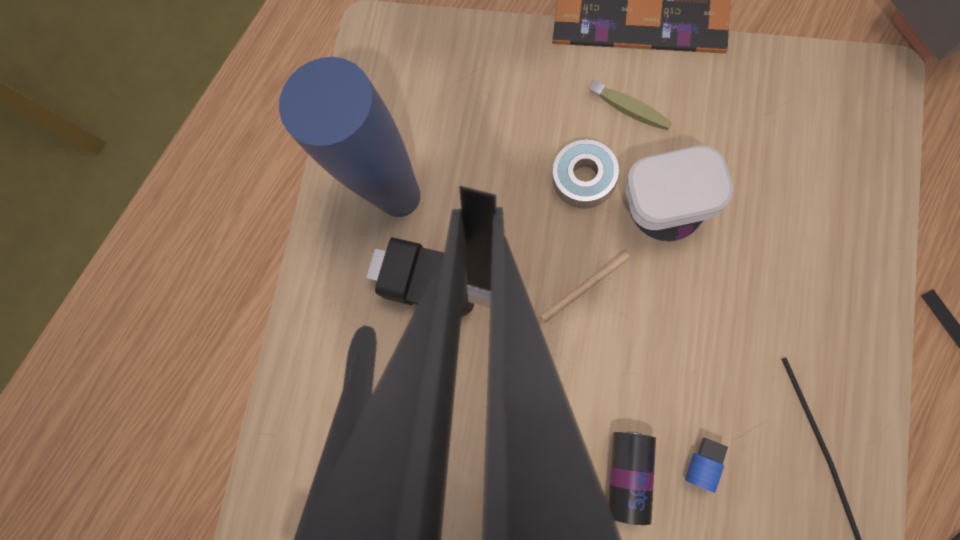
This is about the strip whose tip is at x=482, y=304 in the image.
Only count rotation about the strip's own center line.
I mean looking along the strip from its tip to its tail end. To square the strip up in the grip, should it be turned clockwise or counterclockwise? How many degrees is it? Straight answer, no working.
clockwise, 18°
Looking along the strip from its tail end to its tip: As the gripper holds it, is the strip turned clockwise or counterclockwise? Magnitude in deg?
clockwise, 18°
